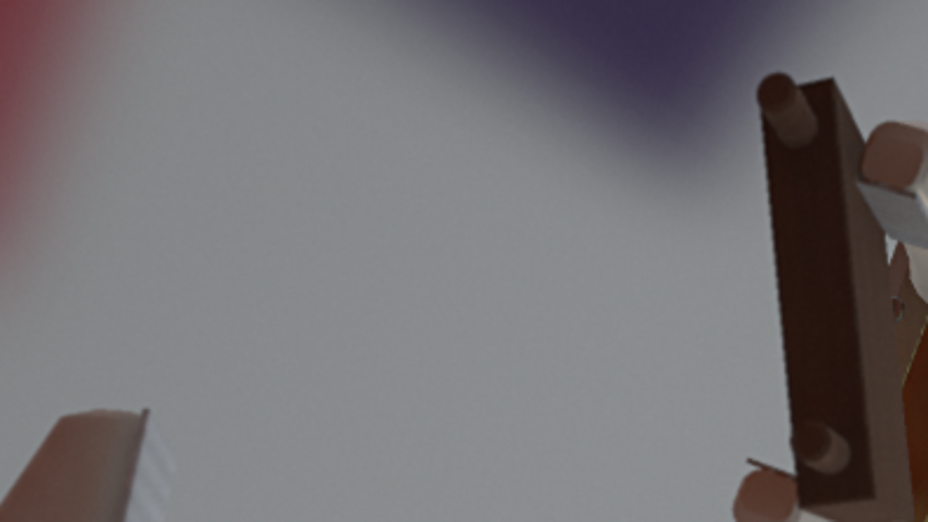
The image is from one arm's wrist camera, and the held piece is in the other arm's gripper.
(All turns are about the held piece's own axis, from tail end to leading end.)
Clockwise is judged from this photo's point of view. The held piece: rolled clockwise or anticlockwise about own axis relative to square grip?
anticlockwise
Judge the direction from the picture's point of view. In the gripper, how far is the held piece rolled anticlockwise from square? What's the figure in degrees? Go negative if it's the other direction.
27
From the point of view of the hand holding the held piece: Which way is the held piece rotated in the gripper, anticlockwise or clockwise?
clockwise
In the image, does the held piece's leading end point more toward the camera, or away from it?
toward
